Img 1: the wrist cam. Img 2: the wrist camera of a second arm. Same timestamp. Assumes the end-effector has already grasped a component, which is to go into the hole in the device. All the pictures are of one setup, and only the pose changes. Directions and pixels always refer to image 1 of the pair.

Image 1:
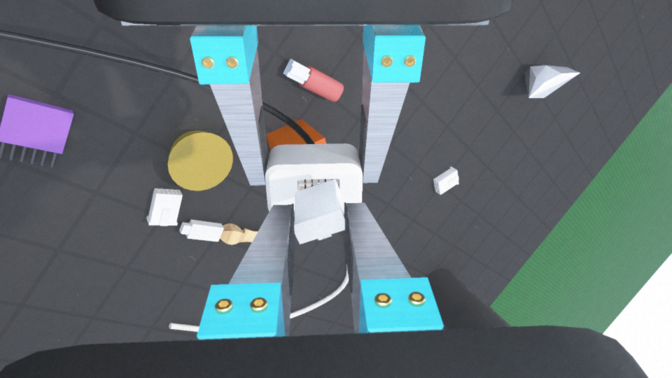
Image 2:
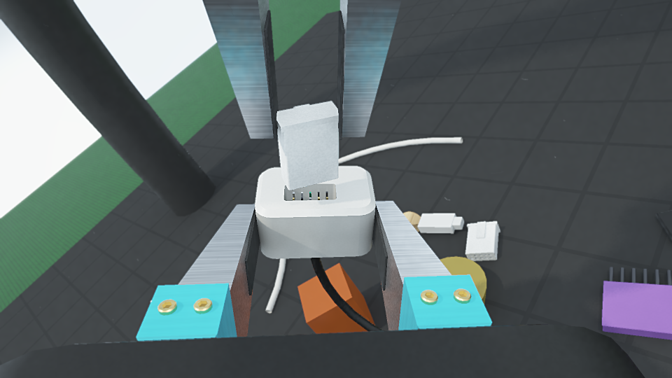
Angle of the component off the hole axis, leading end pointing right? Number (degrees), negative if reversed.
-1

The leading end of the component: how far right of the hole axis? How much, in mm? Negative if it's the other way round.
-0.2

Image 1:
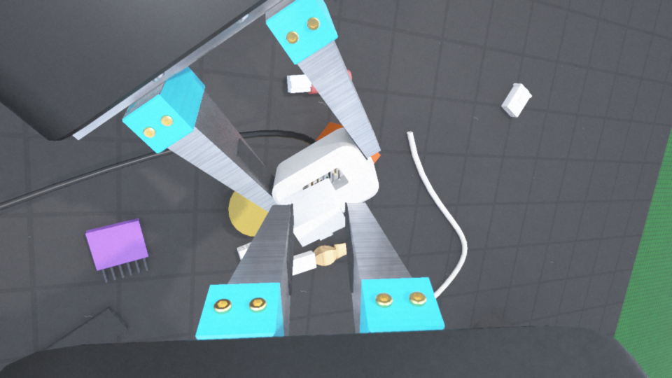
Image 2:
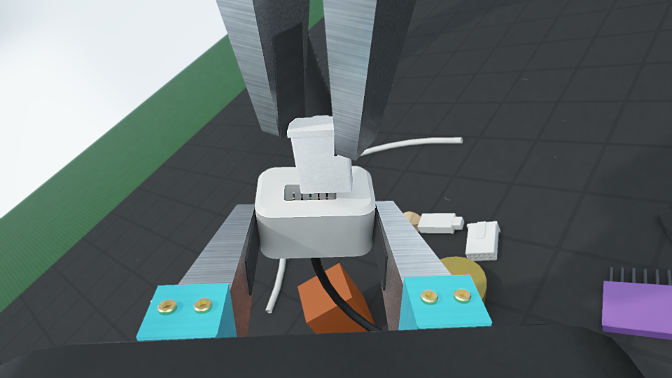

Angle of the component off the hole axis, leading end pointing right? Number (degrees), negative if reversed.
-7

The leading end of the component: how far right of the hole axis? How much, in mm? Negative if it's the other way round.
-5.1

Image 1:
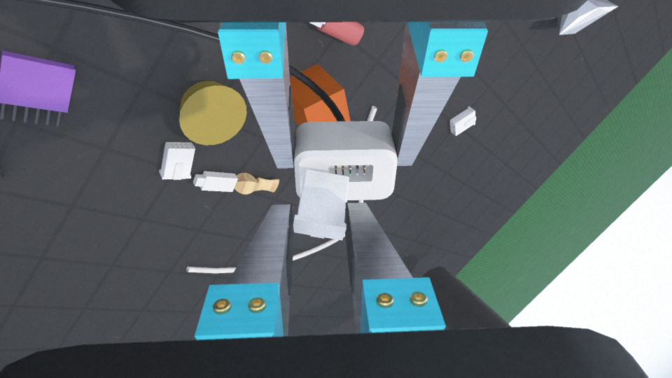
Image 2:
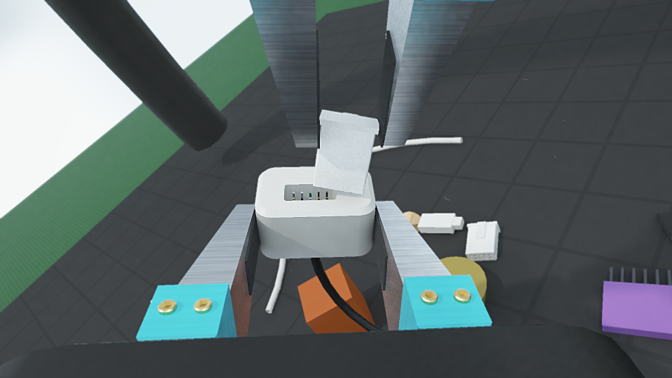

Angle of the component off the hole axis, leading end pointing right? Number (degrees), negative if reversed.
9

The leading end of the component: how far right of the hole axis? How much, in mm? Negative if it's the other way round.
-10.3

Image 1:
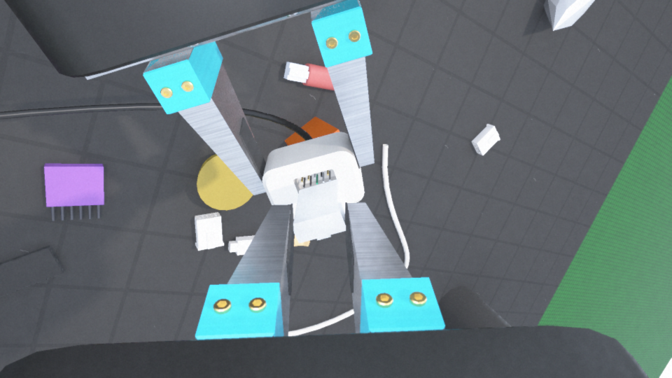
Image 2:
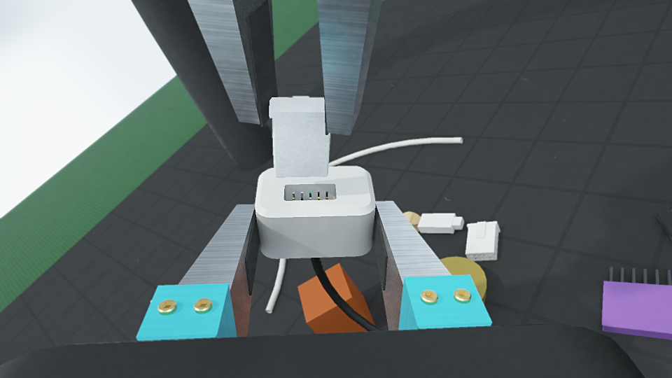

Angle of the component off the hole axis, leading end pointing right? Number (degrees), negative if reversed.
2

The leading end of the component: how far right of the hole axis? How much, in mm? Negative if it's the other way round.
2.7

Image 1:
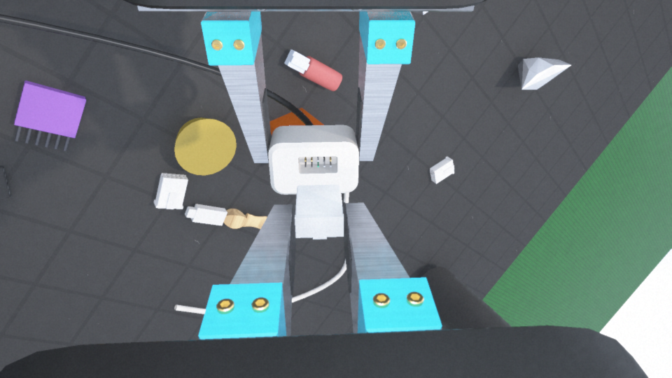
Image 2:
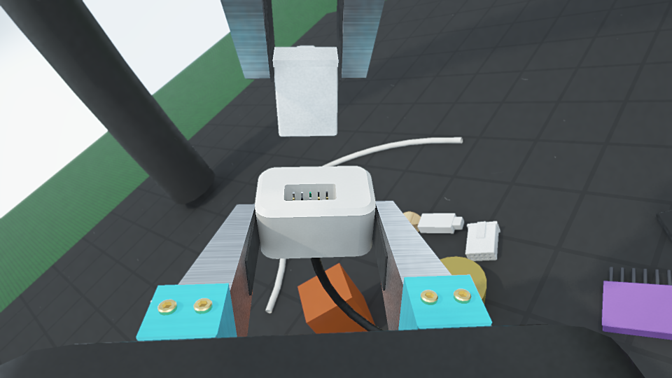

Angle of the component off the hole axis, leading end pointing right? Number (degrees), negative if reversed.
0

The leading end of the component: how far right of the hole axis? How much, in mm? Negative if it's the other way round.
0.0

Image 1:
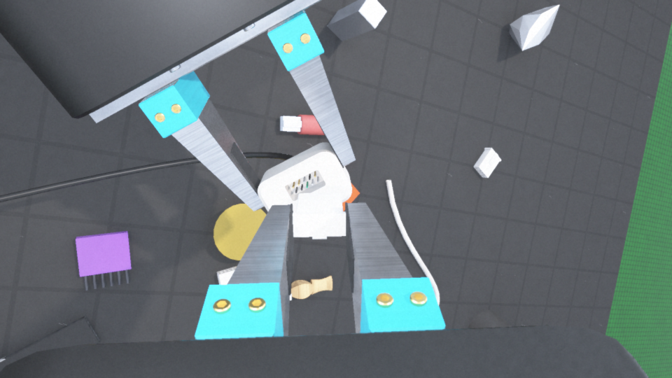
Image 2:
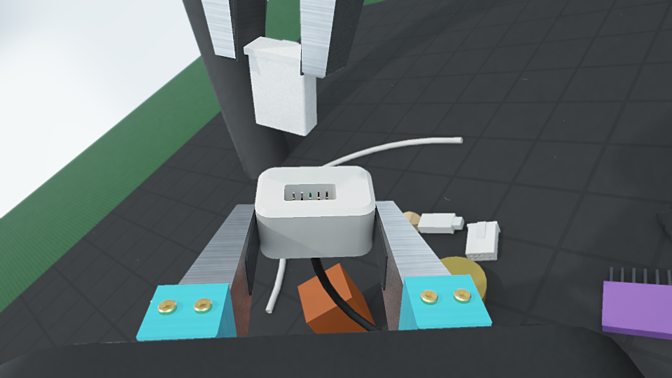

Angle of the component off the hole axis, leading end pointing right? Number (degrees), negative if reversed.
0

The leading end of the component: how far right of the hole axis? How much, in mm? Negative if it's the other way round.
7.0
